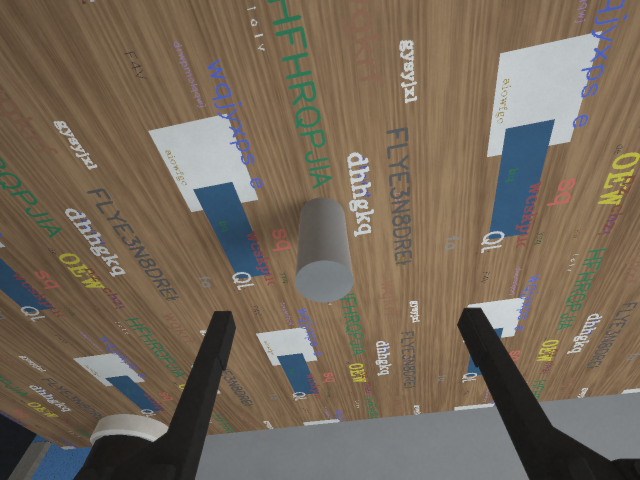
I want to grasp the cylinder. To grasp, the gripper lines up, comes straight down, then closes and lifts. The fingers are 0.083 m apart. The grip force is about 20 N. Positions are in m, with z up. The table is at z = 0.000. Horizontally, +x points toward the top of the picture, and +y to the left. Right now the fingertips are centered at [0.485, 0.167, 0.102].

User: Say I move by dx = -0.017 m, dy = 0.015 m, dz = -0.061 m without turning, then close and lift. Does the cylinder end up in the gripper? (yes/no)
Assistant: yes

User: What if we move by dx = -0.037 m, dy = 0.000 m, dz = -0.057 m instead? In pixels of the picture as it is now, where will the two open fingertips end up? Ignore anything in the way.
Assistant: [264, 280] and [407, 278]
